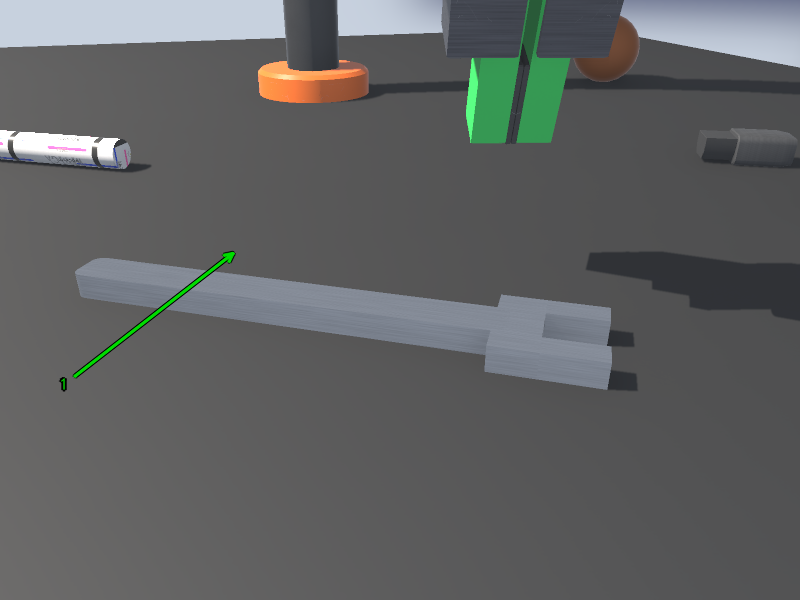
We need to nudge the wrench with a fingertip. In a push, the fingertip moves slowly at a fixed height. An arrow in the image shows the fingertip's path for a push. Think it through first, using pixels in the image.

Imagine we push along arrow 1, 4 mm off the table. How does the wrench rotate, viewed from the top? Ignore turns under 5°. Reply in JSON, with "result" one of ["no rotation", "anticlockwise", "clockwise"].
Center of mass: [348, 311]
Path: [75, 376] to [232, 253]
Looking along the push, its line passes 58 mm left of the center of mass.
Pushing on the left turns it clockwise.
Answer: {"result": "clockwise"}
